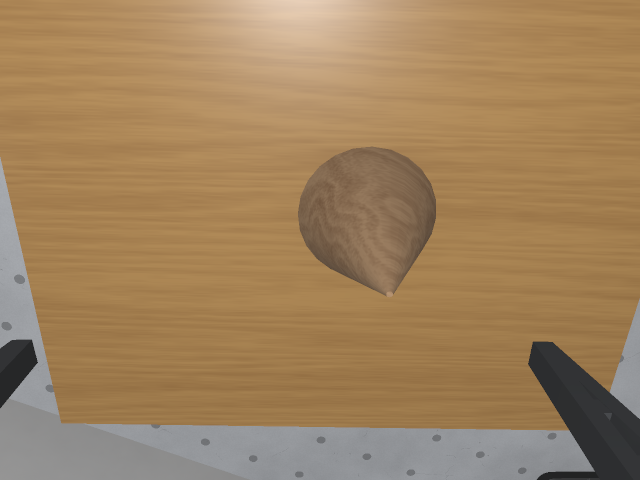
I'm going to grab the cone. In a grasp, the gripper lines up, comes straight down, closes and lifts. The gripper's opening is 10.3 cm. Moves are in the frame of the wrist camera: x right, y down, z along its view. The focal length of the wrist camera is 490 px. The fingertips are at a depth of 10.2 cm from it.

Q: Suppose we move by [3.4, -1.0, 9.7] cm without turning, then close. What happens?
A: It's held firmly, and lifts cleanly.

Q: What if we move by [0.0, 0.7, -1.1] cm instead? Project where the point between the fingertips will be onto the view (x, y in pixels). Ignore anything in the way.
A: [279, 405]

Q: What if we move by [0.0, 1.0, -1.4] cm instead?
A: [278, 424]

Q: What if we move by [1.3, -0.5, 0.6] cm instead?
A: [347, 321]

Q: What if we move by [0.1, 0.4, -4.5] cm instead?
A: [265, 474]
